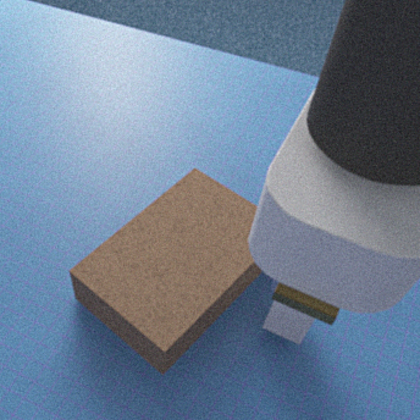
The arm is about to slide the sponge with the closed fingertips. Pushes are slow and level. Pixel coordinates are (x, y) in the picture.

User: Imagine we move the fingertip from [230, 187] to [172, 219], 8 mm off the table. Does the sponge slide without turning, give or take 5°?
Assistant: No
